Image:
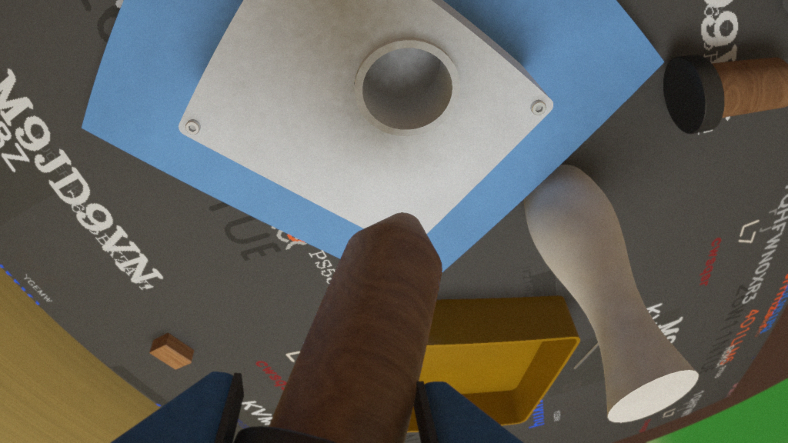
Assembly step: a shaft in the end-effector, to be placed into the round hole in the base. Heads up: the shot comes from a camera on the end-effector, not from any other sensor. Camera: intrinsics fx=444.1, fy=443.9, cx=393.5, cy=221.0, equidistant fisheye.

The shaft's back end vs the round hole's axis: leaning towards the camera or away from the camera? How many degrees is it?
3° towards
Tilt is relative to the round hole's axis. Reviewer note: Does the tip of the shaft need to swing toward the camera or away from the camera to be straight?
The tip needs to swing 3° toward the camera.
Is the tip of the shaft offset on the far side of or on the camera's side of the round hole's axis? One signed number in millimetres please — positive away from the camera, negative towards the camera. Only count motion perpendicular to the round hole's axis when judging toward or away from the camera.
32
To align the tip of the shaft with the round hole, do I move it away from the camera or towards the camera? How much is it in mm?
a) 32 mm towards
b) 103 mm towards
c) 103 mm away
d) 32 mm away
a
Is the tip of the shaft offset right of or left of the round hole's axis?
Left
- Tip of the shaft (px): (404, 225)
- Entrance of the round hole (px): (407, 90)
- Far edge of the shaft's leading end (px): (407, 238)
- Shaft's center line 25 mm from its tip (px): (386, 282)
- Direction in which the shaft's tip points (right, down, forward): [0.22, -0.63, 0.75]
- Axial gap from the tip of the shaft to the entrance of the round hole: 32 mm
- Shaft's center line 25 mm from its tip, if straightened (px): (412, 283)
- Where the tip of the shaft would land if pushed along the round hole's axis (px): (398, 170)
